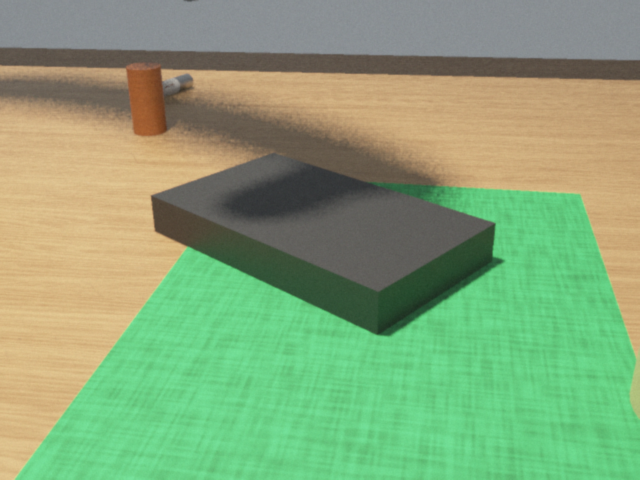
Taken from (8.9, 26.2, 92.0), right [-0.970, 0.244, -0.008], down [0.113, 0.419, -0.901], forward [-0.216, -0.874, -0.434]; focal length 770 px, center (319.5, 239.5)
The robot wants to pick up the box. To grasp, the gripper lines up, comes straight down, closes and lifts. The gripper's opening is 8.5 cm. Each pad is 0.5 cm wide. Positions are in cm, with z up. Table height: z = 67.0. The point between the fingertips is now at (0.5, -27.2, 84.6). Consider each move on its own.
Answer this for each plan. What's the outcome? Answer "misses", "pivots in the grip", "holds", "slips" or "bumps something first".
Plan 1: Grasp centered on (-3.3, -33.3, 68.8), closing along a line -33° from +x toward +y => slips
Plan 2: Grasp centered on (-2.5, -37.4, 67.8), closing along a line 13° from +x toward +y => misses
